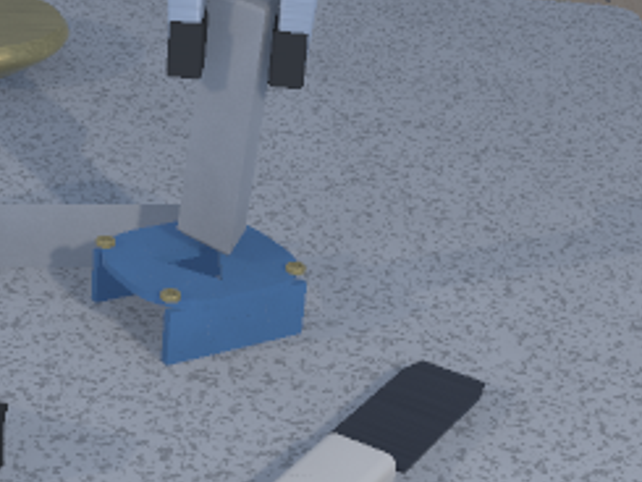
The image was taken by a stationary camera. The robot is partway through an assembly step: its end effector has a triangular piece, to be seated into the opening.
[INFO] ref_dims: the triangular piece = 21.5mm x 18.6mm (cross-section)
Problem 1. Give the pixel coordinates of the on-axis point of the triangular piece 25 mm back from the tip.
(228, 162)
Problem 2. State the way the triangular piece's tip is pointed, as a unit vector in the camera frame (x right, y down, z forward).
[-0.11, 0.91, 0.41]
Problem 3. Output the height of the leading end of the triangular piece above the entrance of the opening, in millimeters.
2
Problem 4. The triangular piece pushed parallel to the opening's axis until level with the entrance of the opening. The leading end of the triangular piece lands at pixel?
(216, 248)
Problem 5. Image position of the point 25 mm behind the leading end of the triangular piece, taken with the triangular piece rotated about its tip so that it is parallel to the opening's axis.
(223, 163)
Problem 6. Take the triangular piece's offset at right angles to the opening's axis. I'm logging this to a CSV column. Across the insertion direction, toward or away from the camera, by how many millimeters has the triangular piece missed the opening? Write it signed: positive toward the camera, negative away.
-9
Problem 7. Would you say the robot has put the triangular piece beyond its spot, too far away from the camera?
Yes
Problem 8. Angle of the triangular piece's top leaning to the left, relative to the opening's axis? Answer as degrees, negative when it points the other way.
-3
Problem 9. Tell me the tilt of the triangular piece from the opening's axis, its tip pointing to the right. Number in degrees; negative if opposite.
-3
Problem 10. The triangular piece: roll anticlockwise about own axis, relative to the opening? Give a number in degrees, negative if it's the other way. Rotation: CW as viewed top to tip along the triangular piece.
-16
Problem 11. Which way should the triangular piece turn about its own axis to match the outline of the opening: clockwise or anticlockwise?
anticlockwise
